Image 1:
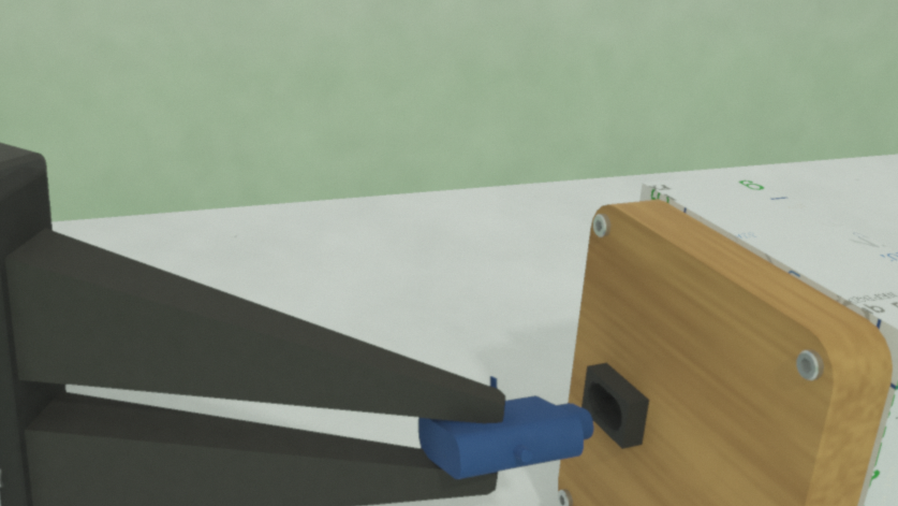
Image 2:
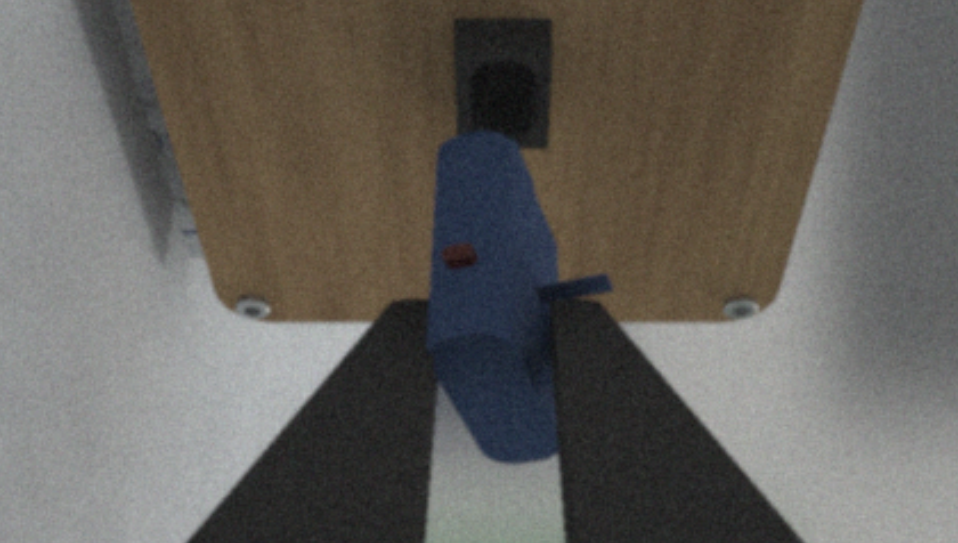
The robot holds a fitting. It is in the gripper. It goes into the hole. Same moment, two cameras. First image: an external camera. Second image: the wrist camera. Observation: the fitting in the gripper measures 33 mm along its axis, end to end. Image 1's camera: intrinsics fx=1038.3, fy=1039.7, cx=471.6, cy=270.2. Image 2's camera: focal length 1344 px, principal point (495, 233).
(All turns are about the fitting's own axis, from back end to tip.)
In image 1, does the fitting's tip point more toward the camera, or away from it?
Away

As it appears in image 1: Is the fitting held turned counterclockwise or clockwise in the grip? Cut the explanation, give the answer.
Counterclockwise

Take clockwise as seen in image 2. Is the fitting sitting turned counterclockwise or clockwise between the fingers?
Counterclockwise
